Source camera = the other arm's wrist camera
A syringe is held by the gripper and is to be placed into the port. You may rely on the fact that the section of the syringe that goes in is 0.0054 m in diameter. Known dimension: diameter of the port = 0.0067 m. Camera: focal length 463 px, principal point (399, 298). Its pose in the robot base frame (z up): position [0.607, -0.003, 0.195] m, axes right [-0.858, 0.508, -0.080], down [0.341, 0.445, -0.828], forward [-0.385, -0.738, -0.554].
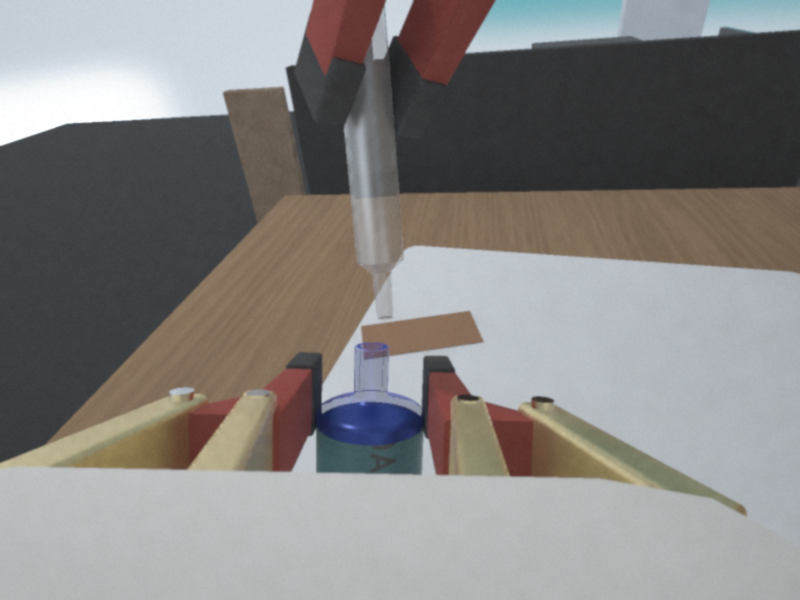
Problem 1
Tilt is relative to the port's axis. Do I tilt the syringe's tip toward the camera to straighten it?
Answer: Yes.
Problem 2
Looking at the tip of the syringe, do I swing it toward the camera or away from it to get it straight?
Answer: Toward
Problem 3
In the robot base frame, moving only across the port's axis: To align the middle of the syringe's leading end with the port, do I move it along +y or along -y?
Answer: -y
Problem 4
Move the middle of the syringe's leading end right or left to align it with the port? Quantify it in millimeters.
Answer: 3.6 mm left
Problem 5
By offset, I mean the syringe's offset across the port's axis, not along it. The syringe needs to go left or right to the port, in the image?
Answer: Left
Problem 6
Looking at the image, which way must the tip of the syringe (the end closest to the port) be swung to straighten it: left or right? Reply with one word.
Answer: left
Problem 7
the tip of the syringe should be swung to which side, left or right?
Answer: left
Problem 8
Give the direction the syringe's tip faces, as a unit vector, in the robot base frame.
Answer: [0.19, 0.31, -0.93]
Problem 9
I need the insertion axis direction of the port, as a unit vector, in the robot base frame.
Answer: [0.31, 0.32, -0.90]
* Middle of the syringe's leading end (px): (385, 318)
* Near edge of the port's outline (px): (371, 349)
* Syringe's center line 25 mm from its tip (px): (377, 227)
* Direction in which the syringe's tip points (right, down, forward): [0.08, 0.97, 0.21]
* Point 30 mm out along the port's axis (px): (373, 238)
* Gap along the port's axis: 8.4 mm
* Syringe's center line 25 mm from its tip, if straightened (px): (387, 226)
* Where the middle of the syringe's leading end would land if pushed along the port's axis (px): (384, 347)
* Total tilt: 7 degrees
